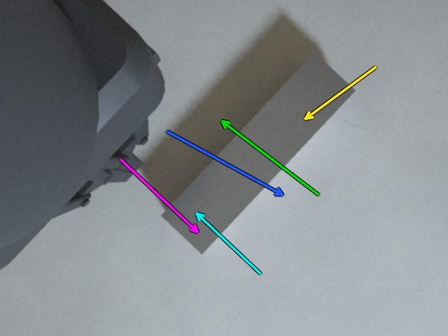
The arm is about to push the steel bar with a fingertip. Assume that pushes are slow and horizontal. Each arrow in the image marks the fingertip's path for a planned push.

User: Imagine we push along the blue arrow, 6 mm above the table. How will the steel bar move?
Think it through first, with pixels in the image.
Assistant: The push goes from [167, 131] to [282, 194].
In the image, it goes mostly right.
The center of mass is at [257, 154].
The push's line passes below the center of mass.
Pushing right, below the center of mass, turns it counterclockwise.
Answer: It slides, and turns counterclockwise by about 45° (seen from above).
